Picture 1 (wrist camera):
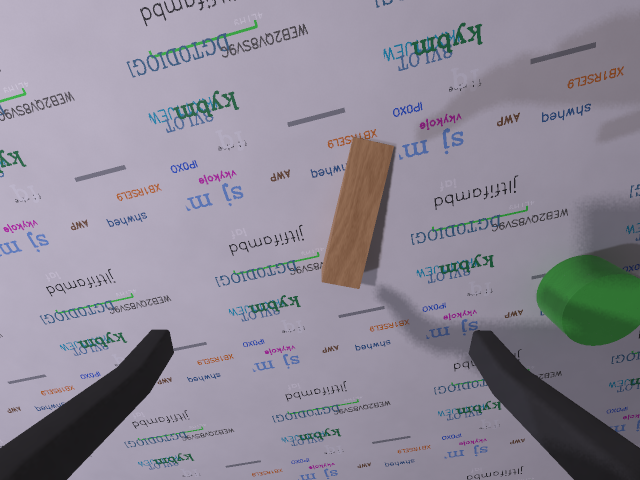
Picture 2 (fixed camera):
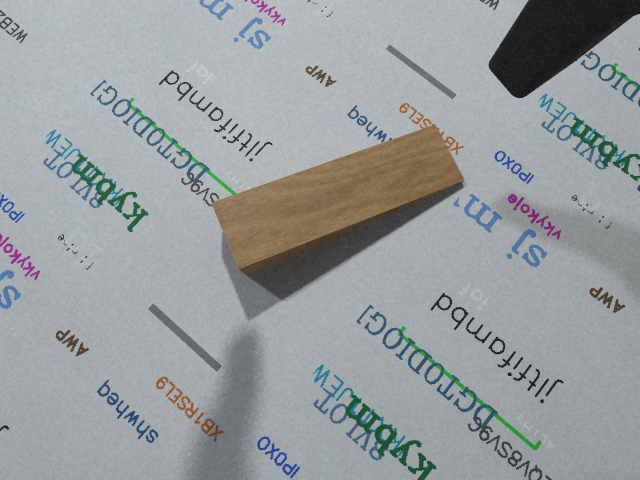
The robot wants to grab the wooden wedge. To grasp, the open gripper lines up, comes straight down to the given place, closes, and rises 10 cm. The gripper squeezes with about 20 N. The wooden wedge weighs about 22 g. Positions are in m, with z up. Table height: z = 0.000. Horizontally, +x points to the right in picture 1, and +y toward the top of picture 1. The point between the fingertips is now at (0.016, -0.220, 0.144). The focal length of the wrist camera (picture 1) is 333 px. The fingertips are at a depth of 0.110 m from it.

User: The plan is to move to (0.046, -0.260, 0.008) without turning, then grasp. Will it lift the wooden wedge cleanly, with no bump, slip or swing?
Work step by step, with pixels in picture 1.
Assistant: Open fingertips: (296, 266) and (427, 266)
Their height above the table: 0.008 m
Way in: clear.
The fingers overlap it by 0.014 m from their tips.
Width at the pads: 0.027 m
Once gripped, the pads press on it head-on.
Weight: about 22 g
Center of mass: (351, 231), 0.029 m horizontally from the middle of where it's gripped
The pads can hold that.
Answer: Yes.

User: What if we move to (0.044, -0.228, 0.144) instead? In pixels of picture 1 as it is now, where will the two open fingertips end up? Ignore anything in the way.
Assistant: (259, 362) and (551, 363)

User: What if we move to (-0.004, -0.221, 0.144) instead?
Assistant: (114, 344) and (411, 345)
